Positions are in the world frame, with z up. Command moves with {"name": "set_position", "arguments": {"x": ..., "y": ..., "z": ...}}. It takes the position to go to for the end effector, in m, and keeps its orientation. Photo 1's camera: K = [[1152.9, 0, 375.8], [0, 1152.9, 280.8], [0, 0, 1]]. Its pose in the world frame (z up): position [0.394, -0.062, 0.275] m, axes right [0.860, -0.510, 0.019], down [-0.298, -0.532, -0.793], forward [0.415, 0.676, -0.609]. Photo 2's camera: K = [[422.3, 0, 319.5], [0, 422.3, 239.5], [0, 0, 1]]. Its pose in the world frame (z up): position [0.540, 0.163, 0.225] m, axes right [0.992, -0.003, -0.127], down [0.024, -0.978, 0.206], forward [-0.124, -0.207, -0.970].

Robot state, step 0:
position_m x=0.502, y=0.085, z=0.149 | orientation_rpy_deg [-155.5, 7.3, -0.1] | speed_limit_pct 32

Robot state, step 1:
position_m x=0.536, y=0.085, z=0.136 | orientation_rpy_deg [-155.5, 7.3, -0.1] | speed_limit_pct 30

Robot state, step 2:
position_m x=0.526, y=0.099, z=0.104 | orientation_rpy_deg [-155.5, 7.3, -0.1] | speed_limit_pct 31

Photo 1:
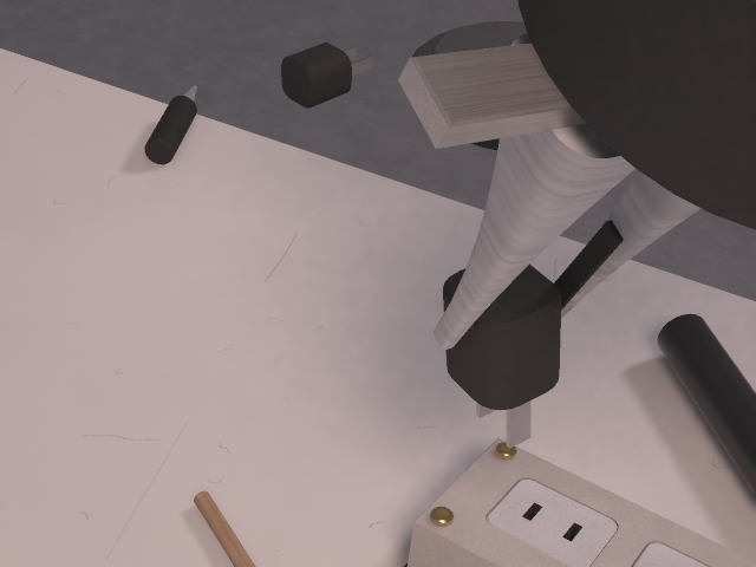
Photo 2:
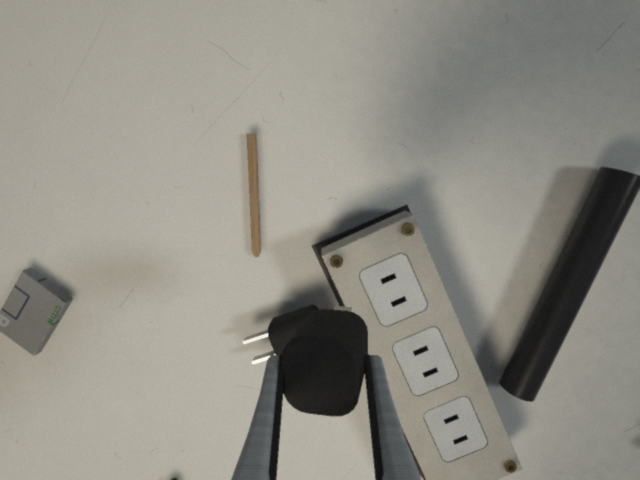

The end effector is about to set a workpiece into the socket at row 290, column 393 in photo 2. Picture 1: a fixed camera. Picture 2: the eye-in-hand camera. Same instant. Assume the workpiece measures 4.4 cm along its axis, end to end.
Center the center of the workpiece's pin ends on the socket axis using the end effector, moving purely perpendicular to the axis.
{"name": "set_position", "arguments": {"x": 0.553, "y": 0.100, "z": 0.101}}
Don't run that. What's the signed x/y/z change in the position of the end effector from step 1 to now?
x=-0.010, y=0.014, z=-0.032
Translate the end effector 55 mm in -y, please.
{"name": "set_position", "arguments": {"x": 0.526, "y": 0.044, "z": 0.104}}
